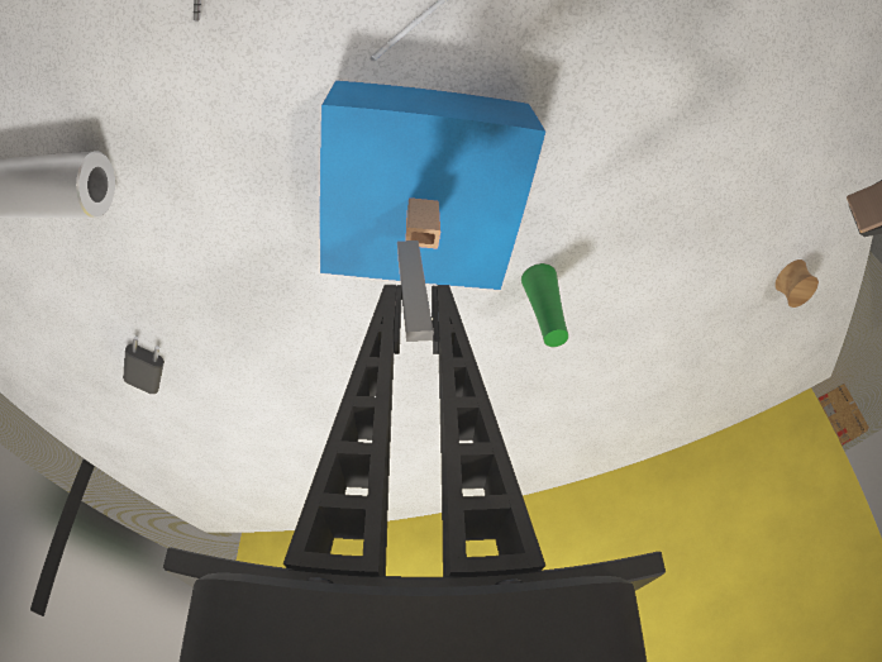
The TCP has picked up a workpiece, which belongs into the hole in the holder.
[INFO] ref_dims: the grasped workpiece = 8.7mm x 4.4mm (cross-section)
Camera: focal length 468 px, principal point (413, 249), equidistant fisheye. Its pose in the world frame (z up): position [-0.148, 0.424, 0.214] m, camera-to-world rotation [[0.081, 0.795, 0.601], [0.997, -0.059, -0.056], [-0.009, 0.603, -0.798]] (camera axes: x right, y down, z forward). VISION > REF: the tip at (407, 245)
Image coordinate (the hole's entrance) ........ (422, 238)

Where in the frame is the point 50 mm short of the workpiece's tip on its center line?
(419, 330)

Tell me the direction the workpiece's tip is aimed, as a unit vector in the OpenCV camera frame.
[-0.08, -0.55, 0.83]

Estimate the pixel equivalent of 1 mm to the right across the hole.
2.4

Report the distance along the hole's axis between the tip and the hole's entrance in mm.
3.9 mm

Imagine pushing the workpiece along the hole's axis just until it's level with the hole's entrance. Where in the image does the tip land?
(407, 239)

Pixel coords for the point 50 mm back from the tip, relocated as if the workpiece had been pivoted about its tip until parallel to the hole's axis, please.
(404, 337)

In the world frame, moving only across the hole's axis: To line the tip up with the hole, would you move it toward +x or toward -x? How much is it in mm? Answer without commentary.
-x, 0.3 mm

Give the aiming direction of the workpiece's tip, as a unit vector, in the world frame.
[0.05, -0.10, -0.99]

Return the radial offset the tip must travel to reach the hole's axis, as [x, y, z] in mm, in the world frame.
[-0.3, 6.2, 0.0]

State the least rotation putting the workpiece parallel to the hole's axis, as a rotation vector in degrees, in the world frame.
[6, 3, 0]

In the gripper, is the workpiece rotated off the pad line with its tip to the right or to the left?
Left

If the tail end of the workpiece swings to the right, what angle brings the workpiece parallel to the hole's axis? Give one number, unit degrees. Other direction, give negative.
-5

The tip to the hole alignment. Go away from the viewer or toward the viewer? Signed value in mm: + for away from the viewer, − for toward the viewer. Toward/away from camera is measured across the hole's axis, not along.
-0.8

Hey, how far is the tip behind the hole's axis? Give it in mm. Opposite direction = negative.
+0.8

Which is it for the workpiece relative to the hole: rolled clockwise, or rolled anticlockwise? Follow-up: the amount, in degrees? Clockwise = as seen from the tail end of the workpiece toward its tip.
Anticlockwise, 7°

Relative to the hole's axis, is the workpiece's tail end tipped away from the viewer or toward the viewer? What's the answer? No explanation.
Toward

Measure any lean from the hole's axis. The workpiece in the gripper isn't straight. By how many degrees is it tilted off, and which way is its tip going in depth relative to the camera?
4°, tip away from the camera
